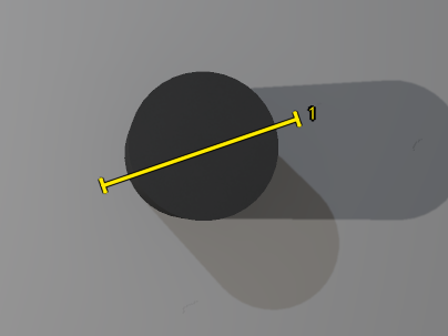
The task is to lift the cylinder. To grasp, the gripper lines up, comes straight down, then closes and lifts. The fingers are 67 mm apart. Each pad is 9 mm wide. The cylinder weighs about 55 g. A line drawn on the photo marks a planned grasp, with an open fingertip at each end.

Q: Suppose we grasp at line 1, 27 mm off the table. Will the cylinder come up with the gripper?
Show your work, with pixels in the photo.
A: Open fingertips: [103, 185] and [297, 119]
Way in: clear.
The fingers overlap it by 8 mm from their tips.
Width at the pads: 46 mm
Once gripped, the pads press on it head-on.
Weight: about 55 g
Center of mass: [195, 150], 2 mm horizontally from the middle of where it's gripped
The pads can hold that.
Answer: Yes.
